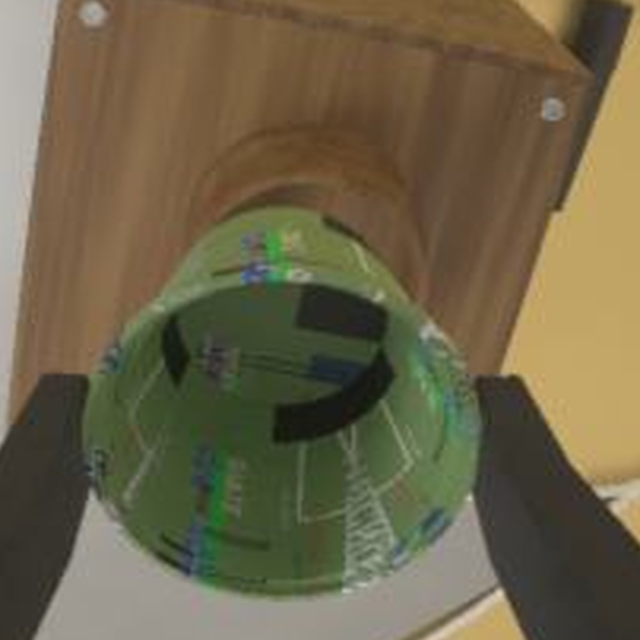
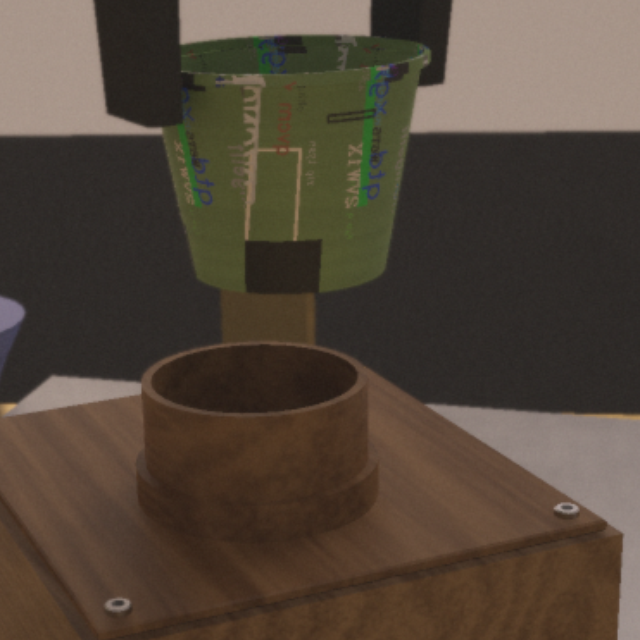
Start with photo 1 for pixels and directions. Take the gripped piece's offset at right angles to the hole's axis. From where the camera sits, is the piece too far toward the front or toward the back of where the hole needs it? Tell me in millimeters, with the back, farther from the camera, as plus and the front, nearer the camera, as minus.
-6.9 mm

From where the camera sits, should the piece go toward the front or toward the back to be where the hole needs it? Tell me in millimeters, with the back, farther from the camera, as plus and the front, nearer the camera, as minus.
+6.9 mm

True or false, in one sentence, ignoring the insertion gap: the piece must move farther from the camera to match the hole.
True, it must move farther from the camera.

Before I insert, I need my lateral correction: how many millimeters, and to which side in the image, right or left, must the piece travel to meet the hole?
4.1 mm, right

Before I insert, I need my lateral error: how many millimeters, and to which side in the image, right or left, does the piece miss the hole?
4.1 mm, left
